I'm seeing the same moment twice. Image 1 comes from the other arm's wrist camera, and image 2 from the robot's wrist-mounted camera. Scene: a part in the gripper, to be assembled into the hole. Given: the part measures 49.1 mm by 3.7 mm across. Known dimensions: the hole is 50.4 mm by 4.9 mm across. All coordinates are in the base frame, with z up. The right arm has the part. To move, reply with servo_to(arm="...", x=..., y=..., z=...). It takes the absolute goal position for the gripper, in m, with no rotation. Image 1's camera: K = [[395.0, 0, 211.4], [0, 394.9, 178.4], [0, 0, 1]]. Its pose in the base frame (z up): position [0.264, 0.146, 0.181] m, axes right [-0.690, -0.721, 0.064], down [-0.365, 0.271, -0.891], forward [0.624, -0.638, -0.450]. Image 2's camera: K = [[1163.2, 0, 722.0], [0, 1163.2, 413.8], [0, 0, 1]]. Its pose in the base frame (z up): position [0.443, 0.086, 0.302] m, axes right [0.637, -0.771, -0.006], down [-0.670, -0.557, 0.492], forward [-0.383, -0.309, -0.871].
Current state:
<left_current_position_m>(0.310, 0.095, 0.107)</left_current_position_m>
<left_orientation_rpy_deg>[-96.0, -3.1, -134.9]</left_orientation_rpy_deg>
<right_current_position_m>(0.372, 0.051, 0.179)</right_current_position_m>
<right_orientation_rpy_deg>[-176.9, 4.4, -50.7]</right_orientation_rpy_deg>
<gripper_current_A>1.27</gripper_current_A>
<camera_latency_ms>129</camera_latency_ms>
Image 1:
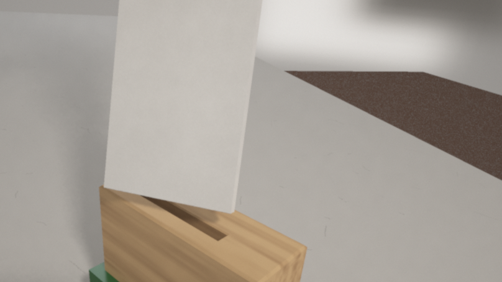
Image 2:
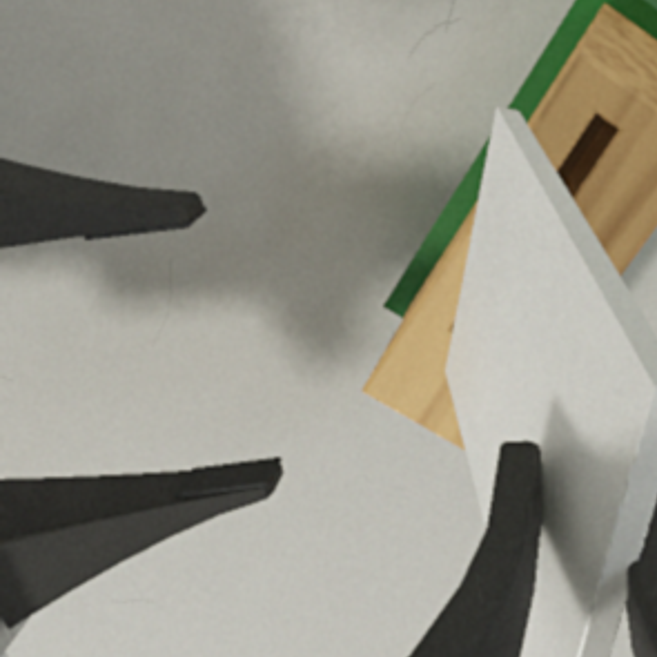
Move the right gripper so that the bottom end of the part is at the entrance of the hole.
servo_to(arm="right", x=0.376, y=0.045, z=0.171)
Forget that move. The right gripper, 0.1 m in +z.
servo_to(arm="right", x=0.372, y=0.051, z=0.279)
